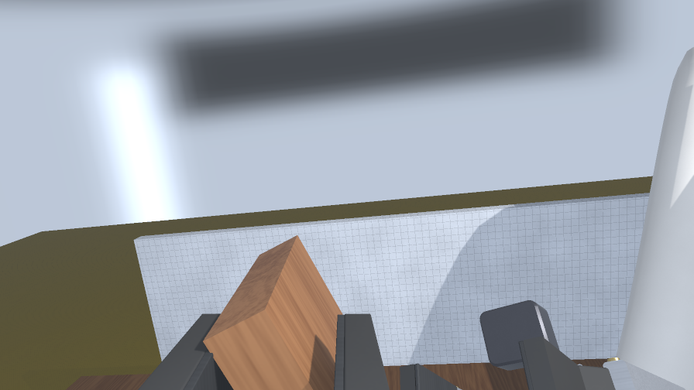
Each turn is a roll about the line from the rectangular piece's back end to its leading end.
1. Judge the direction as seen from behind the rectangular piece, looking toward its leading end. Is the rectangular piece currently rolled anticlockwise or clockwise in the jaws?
anticlockwise
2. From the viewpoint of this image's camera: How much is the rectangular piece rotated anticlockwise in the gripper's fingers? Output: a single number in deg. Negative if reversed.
28
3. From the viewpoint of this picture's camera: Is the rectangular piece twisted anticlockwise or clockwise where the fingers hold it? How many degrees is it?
anticlockwise, 28°
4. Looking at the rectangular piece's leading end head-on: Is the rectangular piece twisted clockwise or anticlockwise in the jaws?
clockwise
